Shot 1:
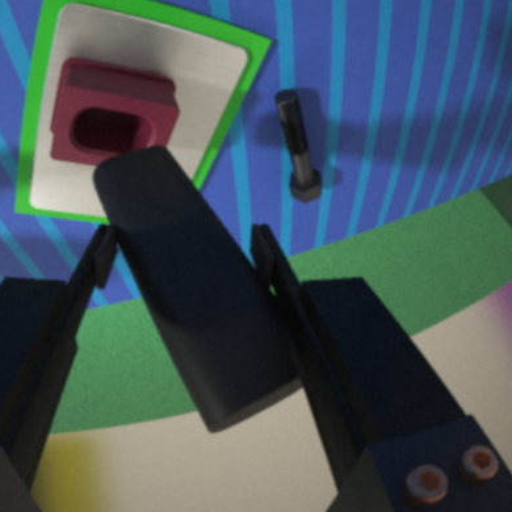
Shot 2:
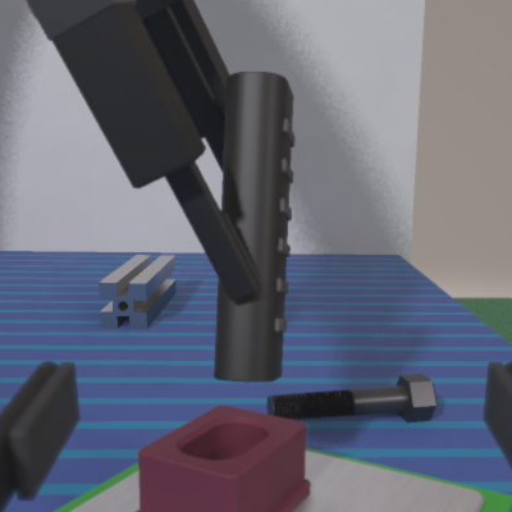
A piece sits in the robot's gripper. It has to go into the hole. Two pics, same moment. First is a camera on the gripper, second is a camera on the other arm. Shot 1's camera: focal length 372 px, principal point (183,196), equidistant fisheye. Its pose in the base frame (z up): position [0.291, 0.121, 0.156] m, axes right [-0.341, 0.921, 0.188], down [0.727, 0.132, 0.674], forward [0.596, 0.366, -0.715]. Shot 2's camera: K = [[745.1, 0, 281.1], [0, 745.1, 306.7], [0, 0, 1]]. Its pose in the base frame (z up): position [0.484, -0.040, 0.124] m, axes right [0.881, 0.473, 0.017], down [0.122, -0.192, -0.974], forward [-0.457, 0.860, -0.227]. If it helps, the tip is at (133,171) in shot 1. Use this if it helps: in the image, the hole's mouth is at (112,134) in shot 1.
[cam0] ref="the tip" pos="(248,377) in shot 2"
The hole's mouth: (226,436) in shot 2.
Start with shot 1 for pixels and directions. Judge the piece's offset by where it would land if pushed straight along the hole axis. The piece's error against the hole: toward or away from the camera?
Away
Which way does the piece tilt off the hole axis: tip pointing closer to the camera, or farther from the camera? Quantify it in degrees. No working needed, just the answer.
Farther, 1°
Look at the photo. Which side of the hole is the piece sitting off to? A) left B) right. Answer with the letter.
B
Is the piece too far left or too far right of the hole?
right
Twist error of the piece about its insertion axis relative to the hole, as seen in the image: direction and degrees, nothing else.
counterclockwise 21°
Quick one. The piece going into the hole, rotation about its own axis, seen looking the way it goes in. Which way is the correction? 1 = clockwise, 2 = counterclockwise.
1
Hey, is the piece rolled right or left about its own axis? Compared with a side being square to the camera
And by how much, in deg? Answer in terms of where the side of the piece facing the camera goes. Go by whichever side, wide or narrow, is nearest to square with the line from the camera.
Right, 17°
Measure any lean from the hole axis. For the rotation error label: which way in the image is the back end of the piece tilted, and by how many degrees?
Right, 14°
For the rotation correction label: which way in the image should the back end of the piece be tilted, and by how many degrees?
Left, 14°
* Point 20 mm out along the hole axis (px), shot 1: (115,165)
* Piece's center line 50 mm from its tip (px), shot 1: (191,273)
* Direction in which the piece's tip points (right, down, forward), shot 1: [-0.42, -0.62, 0.67]
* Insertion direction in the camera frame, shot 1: [-0.19, -0.67, 0.71]
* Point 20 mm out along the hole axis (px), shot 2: (226,375)
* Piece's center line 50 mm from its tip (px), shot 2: (255,218)
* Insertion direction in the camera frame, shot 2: [-0.02, 0.97, 0.23]
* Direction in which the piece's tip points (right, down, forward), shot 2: [-0.04, 1.00, -0.01]
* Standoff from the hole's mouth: 17.6 mm
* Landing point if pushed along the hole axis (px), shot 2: (248,430)
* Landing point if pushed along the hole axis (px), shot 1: (129,144)
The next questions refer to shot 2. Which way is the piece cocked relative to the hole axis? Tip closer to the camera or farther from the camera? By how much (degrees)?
Closer, 14°
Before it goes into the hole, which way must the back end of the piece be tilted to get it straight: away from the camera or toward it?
The back end must be tilted 14° toward the camera.
